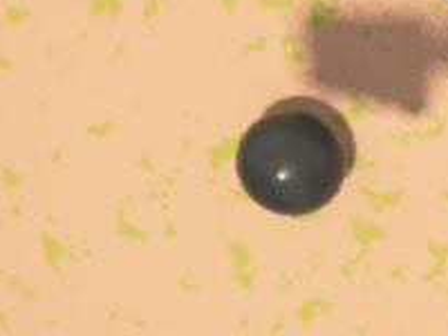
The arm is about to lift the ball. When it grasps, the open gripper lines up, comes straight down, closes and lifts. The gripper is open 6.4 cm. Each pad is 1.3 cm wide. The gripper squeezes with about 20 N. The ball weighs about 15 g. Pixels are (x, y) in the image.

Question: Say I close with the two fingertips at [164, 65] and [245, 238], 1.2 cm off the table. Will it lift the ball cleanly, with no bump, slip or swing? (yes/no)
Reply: no
